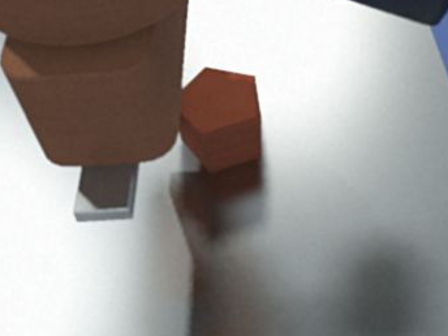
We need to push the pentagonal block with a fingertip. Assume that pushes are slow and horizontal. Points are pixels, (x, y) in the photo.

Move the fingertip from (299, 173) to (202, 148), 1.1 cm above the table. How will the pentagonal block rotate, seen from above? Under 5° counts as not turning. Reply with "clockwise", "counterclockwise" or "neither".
clockwise
